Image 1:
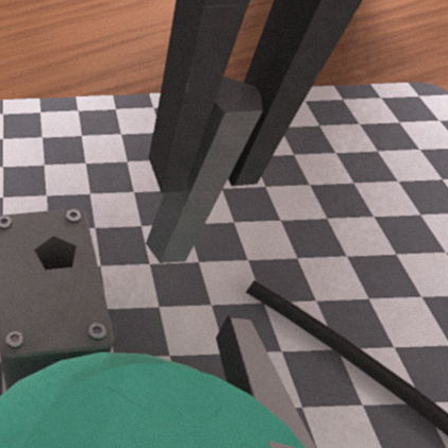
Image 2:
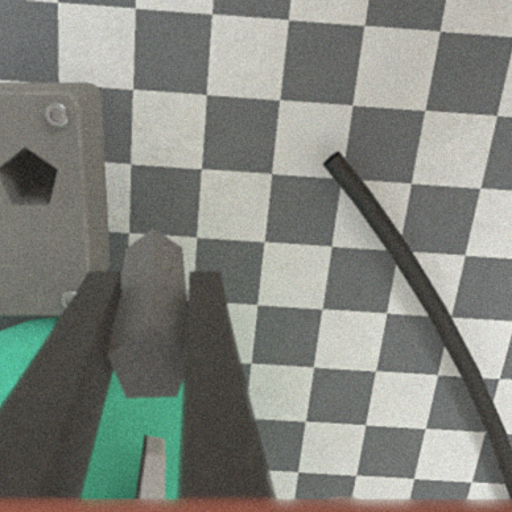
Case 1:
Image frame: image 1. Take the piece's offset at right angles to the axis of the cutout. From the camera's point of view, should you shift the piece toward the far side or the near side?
The far side
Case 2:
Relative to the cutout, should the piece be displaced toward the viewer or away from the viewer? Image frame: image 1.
Away from the viewer
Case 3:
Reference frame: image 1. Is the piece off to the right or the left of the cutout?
It's off to the right.
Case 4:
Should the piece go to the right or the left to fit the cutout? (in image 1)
It should go to the left.
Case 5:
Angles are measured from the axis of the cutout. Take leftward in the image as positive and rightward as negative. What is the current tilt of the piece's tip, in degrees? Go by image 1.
3.0°
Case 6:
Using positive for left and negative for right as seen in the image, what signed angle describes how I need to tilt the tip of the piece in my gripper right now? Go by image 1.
-3.0°
